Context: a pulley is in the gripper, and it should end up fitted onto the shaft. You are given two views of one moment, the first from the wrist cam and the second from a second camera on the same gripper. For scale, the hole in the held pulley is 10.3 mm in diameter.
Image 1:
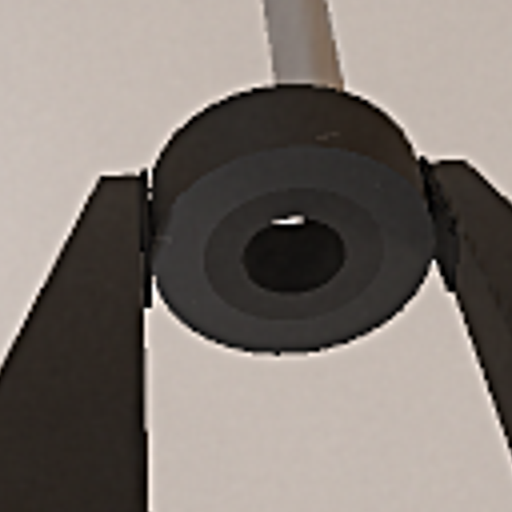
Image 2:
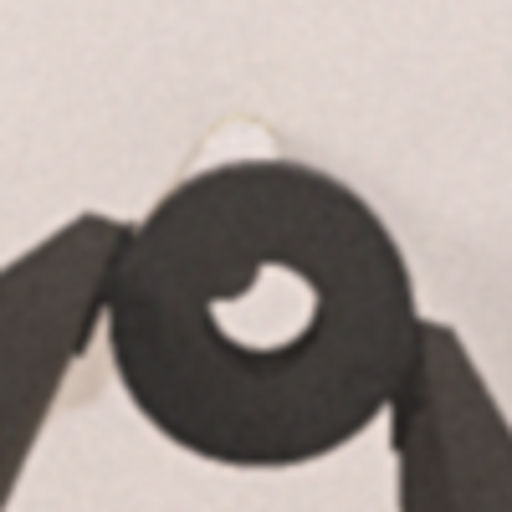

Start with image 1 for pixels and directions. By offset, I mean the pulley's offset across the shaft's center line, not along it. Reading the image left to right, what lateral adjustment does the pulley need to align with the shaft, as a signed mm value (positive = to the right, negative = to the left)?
+5 mm

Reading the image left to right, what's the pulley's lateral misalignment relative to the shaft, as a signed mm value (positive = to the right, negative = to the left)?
-5 mm

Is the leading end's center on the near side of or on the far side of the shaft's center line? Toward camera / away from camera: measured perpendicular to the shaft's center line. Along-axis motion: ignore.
near side

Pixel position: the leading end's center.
[284, 188]

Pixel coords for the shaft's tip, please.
[329, 198]

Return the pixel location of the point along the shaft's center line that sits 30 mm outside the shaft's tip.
[368, 414]

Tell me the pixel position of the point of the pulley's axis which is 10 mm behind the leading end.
[293, 253]

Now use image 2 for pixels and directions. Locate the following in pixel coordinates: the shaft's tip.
[222, 264]

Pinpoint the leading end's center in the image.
[263, 297]

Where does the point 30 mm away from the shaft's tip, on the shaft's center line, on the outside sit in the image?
[210, 336]

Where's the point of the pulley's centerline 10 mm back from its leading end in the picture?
[263, 319]

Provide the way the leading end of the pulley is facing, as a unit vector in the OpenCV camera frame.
[-0.08, -0.13, 0.99]

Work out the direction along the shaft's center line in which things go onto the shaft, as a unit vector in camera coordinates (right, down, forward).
[-0.08, -0.13, 0.99]

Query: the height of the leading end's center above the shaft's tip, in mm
0 mm

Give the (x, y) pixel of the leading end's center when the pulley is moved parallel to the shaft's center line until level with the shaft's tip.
[263, 296]

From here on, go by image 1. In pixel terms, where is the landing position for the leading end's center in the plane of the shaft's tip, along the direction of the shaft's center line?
[284, 187]
